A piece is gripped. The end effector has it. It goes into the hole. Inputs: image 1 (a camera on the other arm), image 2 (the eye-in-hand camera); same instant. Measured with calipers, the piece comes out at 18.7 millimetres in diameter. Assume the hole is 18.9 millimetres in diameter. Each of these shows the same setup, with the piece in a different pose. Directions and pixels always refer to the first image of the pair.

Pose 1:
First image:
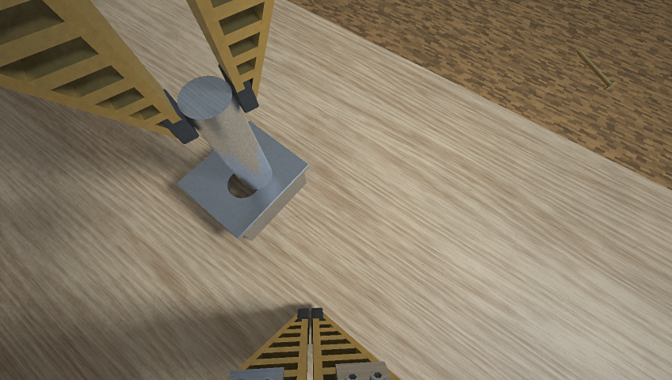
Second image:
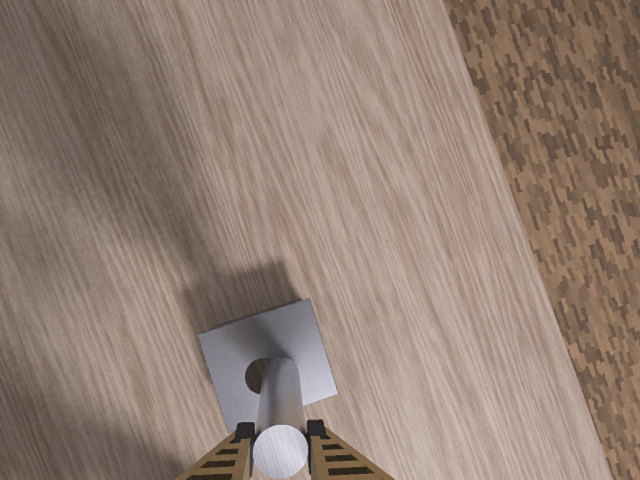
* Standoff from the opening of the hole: 0.06 cm

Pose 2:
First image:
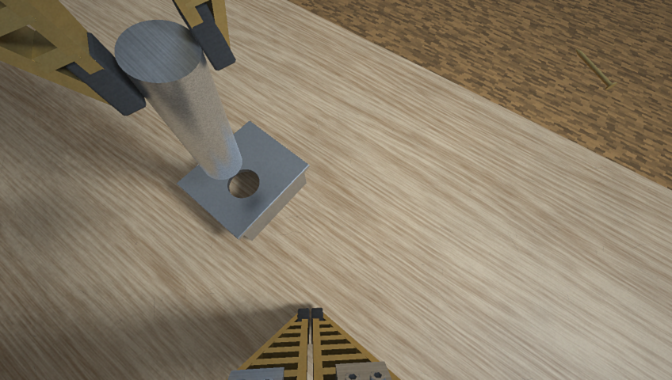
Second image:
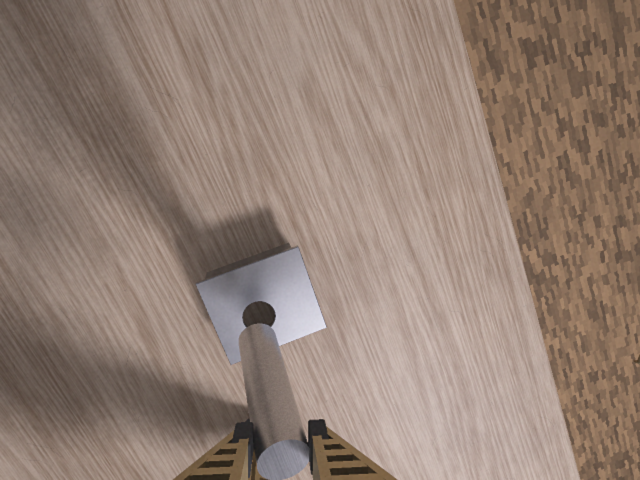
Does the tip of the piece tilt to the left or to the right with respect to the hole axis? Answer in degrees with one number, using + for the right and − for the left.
-10.0
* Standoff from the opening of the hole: 2.83 cm
